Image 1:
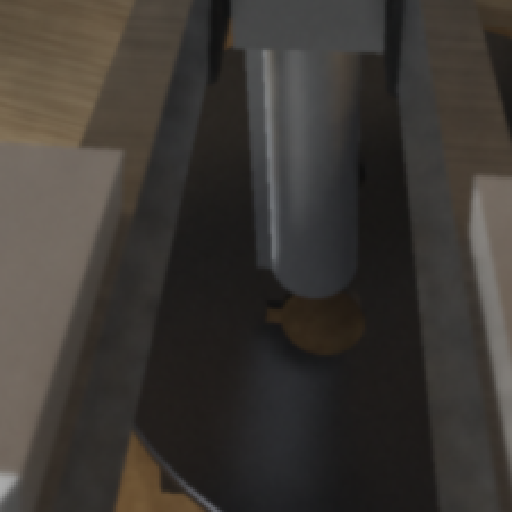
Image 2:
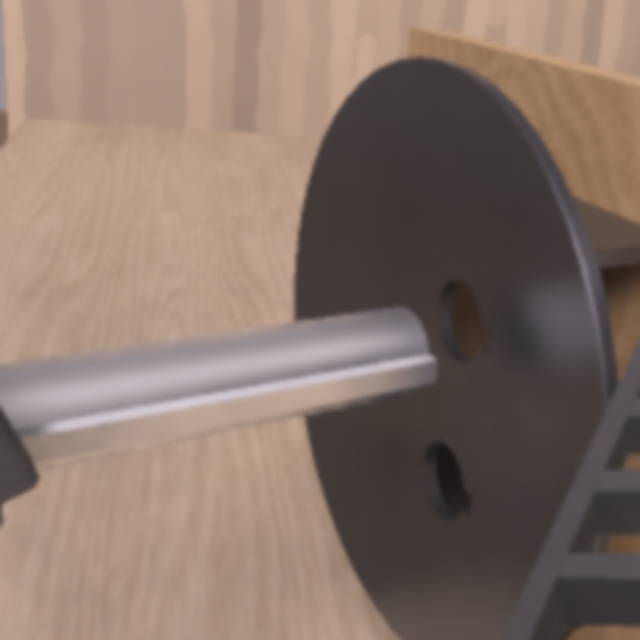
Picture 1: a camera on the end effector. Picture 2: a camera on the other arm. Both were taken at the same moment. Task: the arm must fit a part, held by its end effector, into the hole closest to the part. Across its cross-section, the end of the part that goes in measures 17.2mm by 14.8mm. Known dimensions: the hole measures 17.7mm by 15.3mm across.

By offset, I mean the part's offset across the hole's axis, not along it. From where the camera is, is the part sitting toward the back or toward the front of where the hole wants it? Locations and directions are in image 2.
front
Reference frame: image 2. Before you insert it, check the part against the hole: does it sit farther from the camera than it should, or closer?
Closer
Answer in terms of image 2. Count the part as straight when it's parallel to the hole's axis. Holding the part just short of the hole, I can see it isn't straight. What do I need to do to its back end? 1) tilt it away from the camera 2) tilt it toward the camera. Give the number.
1
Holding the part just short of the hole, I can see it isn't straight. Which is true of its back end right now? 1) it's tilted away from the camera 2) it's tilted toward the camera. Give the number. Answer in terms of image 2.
2
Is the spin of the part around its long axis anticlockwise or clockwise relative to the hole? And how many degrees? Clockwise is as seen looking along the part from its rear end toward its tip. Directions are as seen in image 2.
0°
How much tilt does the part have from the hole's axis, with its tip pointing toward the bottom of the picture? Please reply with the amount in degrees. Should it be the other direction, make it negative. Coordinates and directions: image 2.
-2
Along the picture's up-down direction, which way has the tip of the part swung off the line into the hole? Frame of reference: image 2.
Upward
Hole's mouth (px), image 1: x=323, y=315
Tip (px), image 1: x=314, y=260
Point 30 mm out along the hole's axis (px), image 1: x=332, y=211
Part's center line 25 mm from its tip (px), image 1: x=313, y=167
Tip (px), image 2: x=405, y=350
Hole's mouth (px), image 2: x=458, y=320
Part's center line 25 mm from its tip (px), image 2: x=263, y=374
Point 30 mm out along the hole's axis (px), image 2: x=296, y=341
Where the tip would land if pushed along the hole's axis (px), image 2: x=463, y=341
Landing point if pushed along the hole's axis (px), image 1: x=311, y=298
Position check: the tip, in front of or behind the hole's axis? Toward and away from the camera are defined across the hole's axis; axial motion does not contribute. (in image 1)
Behind
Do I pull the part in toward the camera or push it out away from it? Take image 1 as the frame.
Pull it in toward the camera, 3.1 mm.
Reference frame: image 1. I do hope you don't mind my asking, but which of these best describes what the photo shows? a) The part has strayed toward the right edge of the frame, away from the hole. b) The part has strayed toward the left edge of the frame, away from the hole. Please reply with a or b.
b
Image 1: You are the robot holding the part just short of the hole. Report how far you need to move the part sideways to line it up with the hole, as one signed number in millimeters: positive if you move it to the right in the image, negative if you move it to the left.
+2.3 mm
